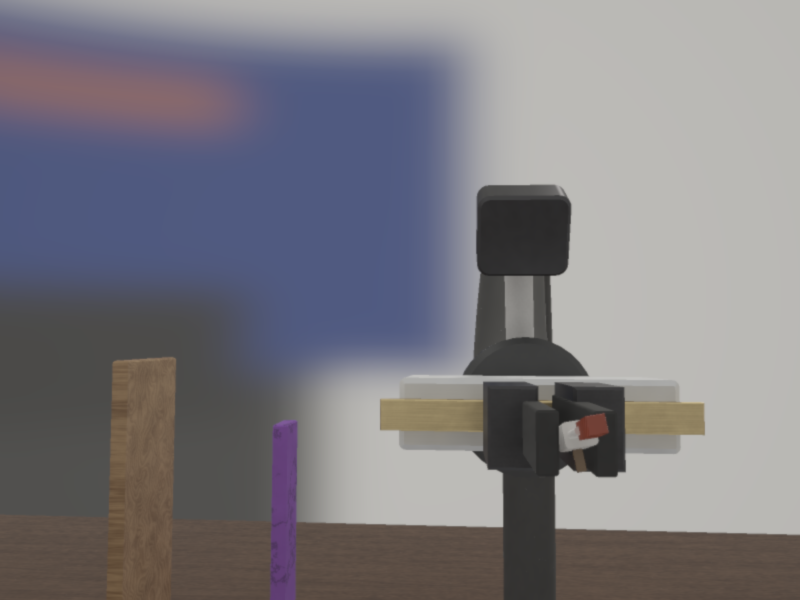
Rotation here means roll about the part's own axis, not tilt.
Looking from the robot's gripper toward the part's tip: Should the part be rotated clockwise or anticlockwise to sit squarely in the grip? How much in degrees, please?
anticlockwise, 10°
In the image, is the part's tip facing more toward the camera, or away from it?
toward
